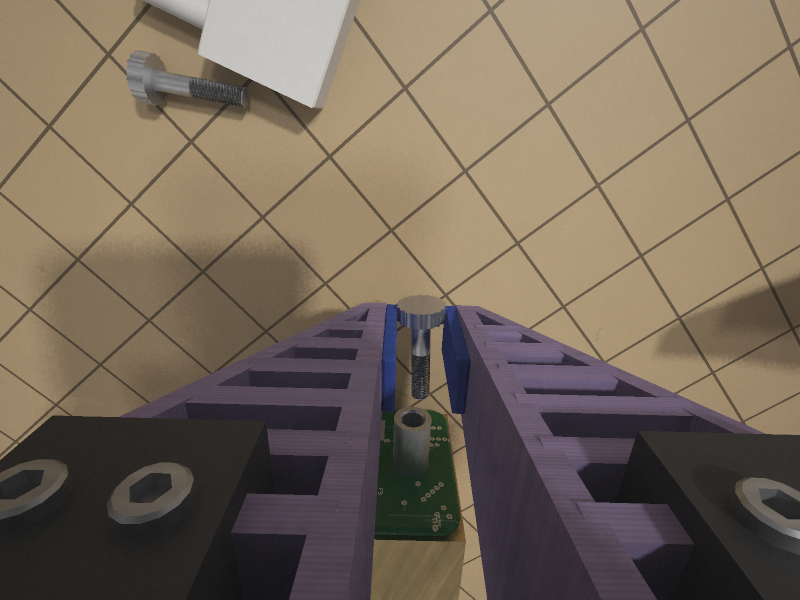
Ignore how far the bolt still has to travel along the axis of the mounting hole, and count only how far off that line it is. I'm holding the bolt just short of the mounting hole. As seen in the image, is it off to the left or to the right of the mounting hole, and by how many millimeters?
To the right, 1.4 mm
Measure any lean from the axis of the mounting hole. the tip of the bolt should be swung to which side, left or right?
left
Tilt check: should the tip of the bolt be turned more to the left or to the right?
left
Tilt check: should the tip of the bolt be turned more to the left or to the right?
left
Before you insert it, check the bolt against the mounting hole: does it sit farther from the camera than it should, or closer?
Closer
